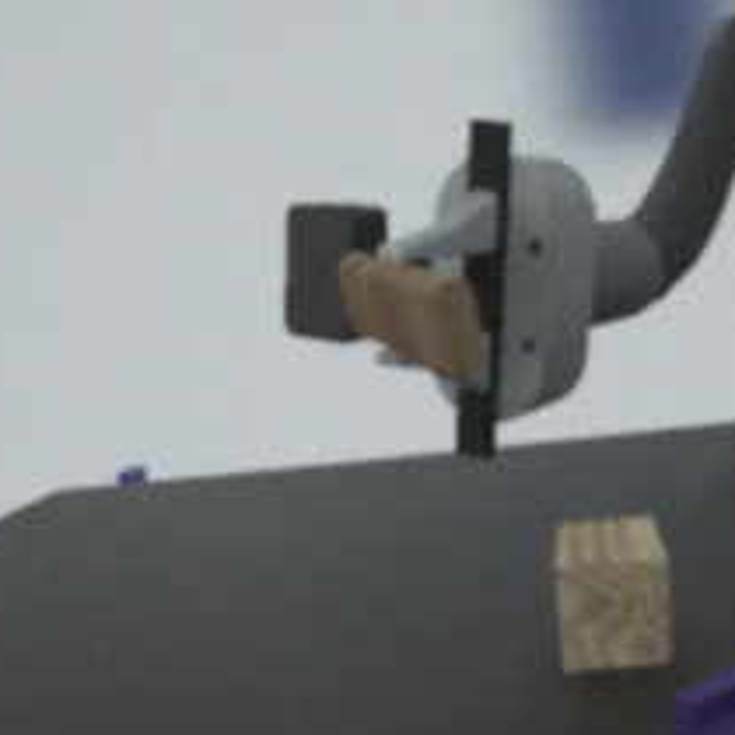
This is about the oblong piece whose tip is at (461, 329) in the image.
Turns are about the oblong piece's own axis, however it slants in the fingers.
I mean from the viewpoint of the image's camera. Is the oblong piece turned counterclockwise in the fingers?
yes

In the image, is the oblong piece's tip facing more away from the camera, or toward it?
toward
